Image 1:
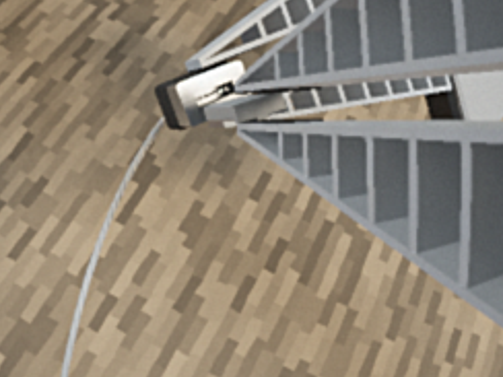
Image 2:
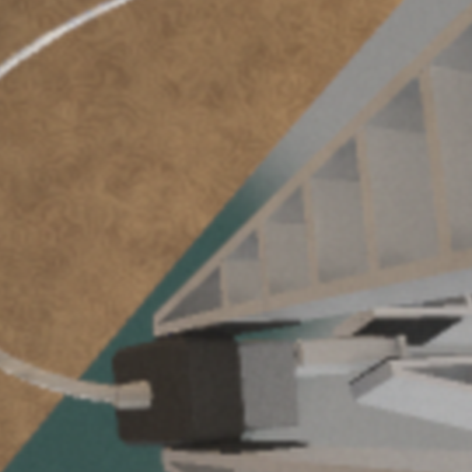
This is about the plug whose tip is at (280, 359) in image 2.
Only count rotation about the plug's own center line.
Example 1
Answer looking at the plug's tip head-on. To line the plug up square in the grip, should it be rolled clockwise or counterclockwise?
counterclockwise
